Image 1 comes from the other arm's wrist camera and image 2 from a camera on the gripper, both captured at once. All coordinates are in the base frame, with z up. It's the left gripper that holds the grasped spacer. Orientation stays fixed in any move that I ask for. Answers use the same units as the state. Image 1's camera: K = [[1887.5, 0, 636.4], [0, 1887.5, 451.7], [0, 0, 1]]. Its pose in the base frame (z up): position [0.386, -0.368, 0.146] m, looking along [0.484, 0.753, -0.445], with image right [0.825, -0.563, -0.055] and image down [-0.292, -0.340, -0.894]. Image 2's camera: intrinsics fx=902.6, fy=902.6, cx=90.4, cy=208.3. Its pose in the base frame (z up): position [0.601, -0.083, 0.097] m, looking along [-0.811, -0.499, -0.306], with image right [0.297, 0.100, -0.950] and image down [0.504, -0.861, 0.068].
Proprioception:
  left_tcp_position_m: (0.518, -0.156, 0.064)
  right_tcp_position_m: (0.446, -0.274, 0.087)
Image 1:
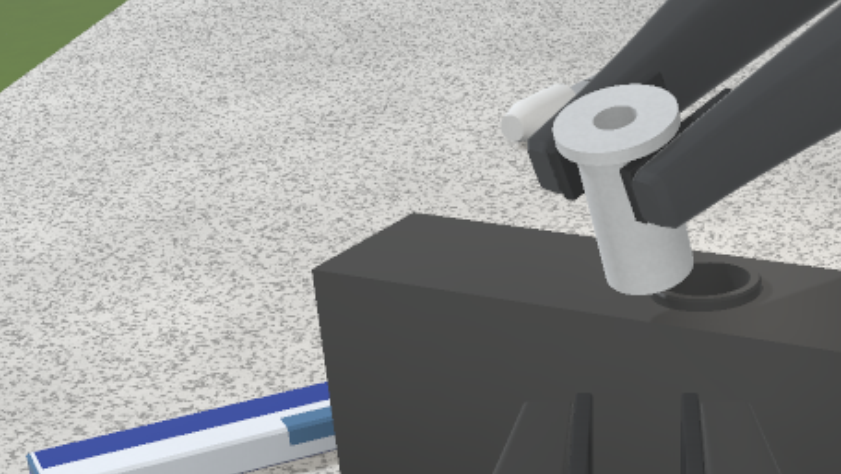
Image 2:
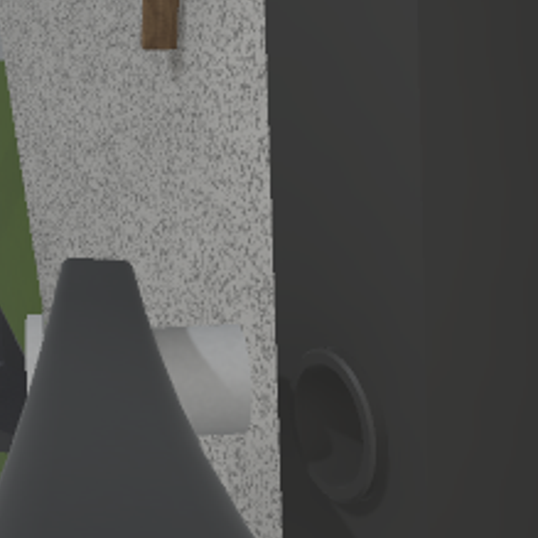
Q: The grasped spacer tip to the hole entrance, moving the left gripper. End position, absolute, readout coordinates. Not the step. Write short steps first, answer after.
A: Now at (0.518, -0.156, 0.064)
Move by (0.011, 0.002, -0.005)
x: 0.518 + 0.011 = 0.529
y: -0.156 + 0.002 = -0.154
z: 0.064 - 0.005 = 0.059
So: (0.529, -0.154, 0.059)
